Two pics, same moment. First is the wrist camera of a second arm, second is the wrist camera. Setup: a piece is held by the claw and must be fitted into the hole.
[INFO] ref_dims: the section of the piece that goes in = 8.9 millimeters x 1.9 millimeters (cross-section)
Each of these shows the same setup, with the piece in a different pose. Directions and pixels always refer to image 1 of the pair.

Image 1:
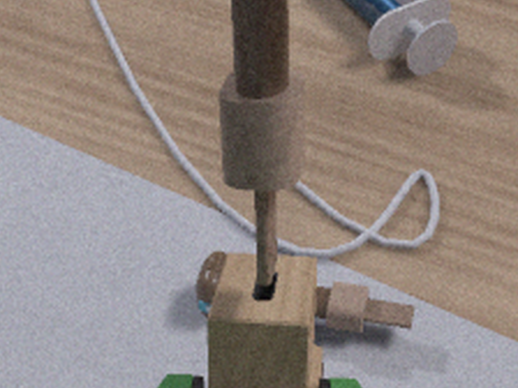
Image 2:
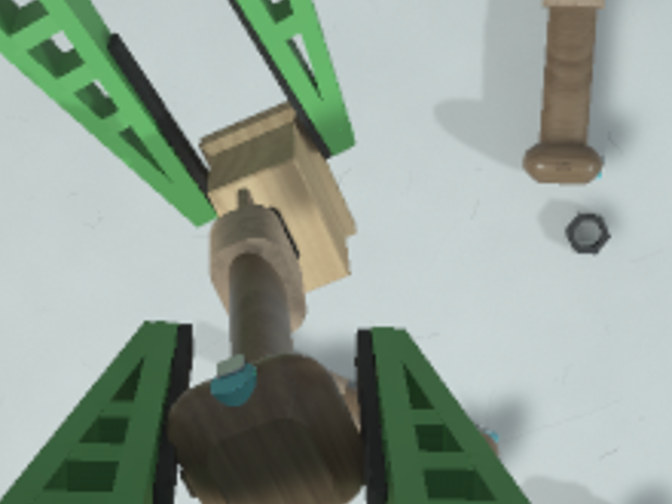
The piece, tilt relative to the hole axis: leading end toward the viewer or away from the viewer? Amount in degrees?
0.3° toward

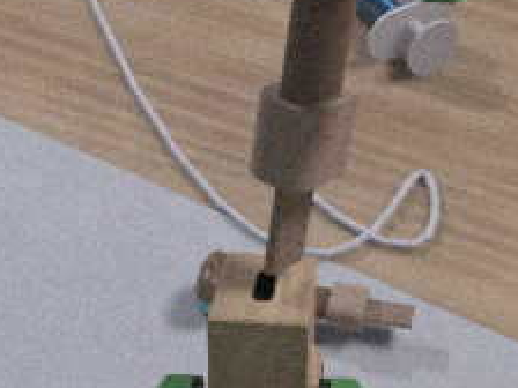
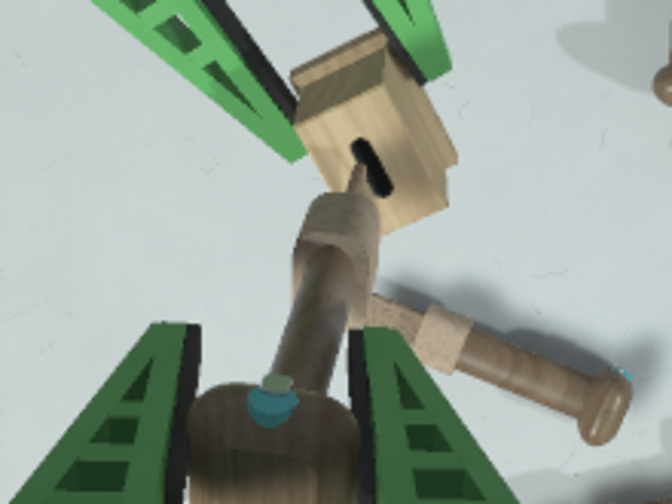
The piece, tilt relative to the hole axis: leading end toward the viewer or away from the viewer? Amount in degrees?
1.0° away

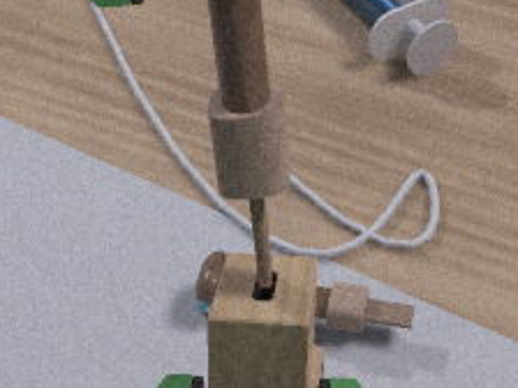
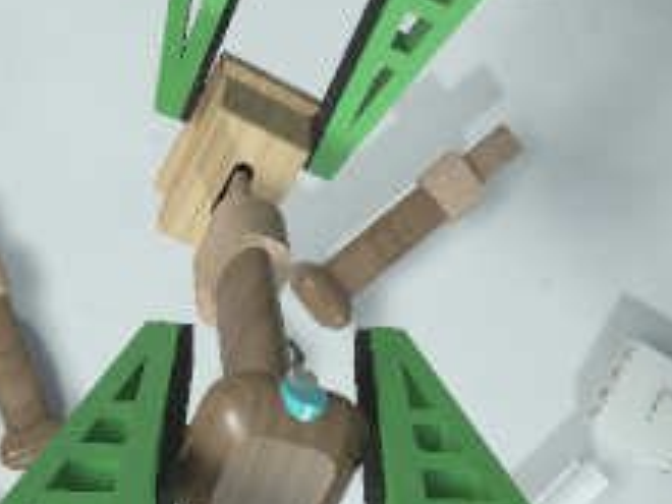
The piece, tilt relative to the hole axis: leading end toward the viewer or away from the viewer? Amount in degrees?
0.7° toward
